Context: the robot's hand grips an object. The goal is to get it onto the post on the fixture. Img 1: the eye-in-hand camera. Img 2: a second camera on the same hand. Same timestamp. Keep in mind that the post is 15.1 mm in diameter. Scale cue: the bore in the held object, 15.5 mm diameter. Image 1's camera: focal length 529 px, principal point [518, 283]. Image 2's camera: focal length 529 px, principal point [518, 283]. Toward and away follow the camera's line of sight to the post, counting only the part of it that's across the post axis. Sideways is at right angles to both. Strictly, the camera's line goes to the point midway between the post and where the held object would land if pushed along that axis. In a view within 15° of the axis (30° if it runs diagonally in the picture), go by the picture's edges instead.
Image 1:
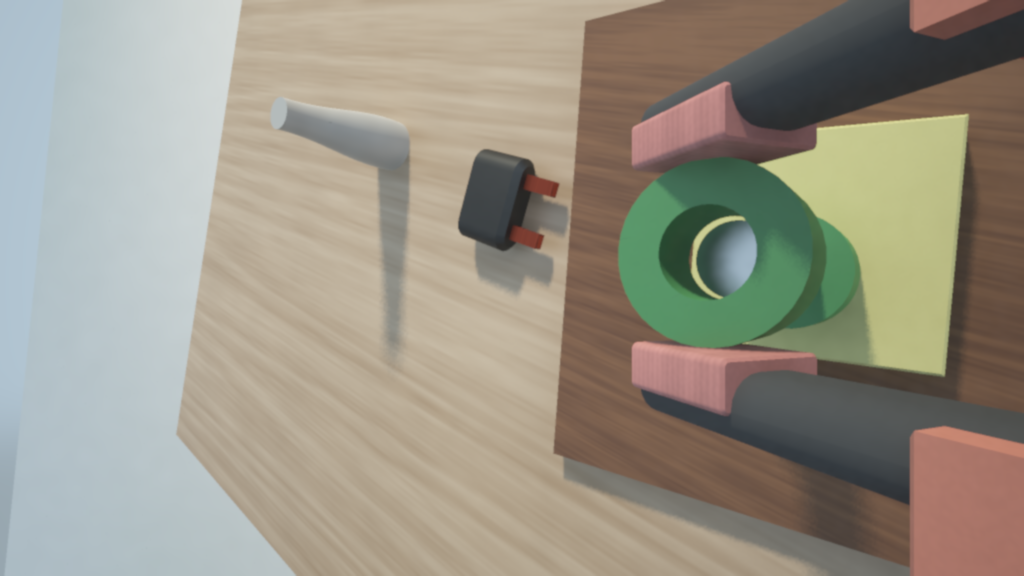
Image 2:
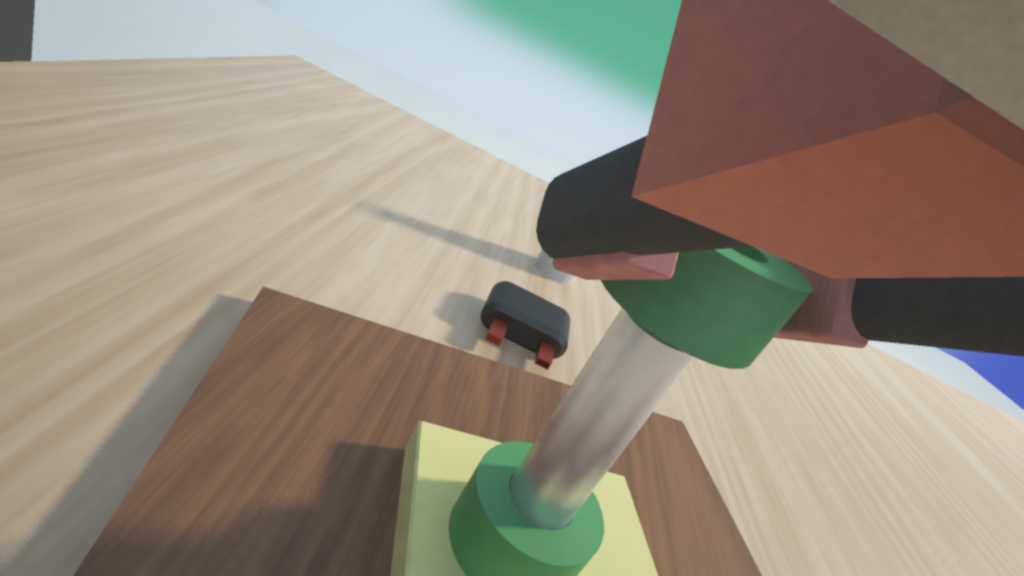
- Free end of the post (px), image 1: [735, 259]
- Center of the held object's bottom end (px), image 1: [731, 258]
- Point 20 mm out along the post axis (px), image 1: [700, 252]
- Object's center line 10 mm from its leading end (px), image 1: [715, 254]
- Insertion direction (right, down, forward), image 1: [0.60, 0.02, 0.80]
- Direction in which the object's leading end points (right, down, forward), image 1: [0.60, 0.03, 0.80]
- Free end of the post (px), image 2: [661, 325]
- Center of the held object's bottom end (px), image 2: [673, 309]
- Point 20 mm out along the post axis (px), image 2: [728, 229]
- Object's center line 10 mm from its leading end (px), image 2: [706, 263]
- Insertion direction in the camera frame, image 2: [-0.43, 0.81, 0.40]
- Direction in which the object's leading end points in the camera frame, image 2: [-0.44, 0.80, 0.41]
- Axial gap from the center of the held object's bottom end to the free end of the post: 0.36 cm
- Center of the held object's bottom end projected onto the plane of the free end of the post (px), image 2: [662, 325]
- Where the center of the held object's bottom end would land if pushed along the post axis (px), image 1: [736, 259]
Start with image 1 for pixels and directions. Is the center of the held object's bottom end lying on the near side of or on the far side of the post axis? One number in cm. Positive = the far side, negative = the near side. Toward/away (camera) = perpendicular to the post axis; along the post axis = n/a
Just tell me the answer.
-0.02
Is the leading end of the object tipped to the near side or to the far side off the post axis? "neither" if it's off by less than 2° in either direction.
neither
